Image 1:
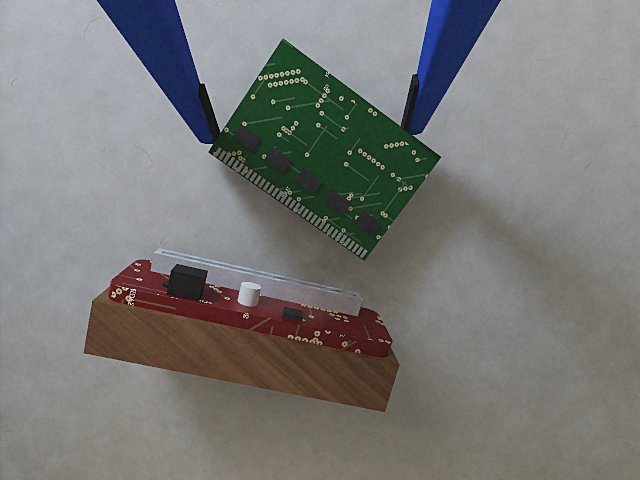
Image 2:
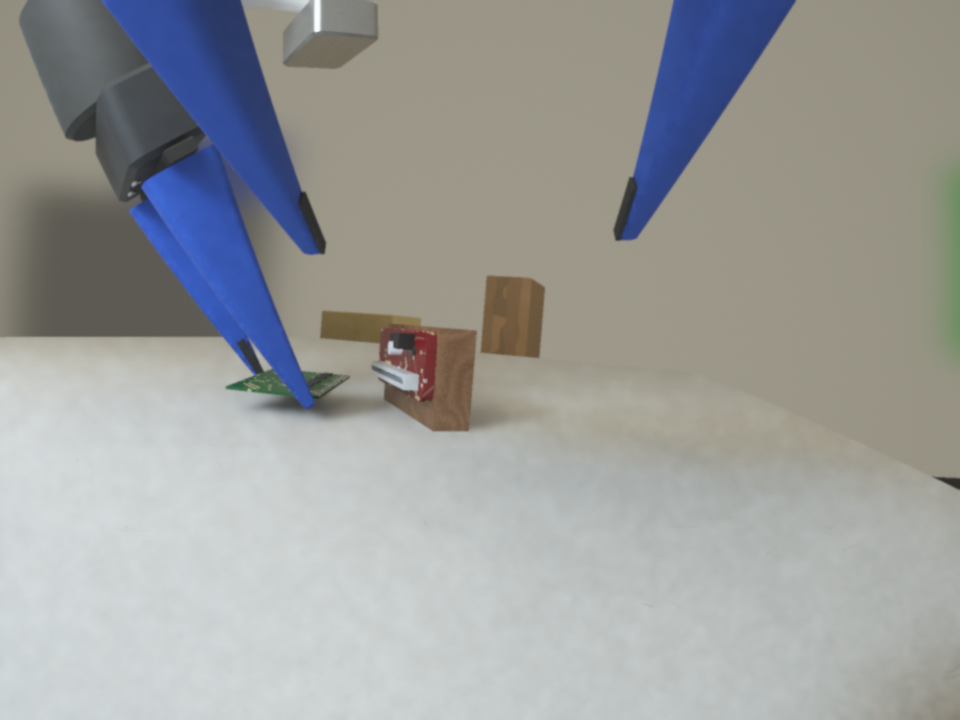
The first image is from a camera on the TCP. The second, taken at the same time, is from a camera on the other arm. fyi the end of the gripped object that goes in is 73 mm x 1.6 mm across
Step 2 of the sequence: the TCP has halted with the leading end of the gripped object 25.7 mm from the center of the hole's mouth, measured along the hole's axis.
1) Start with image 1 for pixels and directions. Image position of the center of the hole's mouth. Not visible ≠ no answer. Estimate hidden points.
(261, 273)

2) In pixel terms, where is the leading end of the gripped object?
(288, 207)

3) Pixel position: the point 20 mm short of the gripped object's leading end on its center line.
(318, 165)

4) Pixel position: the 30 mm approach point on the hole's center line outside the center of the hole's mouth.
(279, 197)

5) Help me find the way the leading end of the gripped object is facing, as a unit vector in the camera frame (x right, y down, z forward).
[-0.58, 0.80, 0.14]

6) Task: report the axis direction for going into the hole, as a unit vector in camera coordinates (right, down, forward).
[-0.25, 0.95, 0.19]

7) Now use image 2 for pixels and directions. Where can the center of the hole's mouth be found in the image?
(385, 373)

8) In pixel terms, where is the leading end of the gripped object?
(336, 386)

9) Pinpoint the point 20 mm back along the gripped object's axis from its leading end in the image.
(301, 382)

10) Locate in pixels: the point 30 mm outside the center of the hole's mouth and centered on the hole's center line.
(330, 370)

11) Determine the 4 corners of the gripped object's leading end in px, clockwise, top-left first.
(320, 395), (349, 375), (349, 378), (320, 398)

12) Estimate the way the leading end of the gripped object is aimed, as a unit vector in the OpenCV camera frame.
[1.00, 0.09, 0.04]

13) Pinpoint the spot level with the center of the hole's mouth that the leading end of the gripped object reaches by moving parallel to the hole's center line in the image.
(382, 387)

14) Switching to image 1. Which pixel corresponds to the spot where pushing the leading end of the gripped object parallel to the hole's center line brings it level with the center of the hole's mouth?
(273, 270)

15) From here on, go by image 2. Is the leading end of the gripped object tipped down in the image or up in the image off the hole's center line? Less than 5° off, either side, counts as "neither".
neither

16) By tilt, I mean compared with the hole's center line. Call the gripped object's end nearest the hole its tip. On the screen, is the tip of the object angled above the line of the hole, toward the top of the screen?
No

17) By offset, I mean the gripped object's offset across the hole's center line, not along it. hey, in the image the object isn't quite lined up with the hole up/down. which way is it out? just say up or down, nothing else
down

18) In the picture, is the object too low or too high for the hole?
It's too low in the picture.

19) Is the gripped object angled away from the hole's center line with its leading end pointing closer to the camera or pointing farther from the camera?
closer

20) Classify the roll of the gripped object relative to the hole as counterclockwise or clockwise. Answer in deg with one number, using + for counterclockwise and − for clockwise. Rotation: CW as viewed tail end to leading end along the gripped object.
-3

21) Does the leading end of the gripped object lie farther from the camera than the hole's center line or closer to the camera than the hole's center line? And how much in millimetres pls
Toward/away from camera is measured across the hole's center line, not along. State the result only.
5.1 mm farther

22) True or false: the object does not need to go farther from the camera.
True
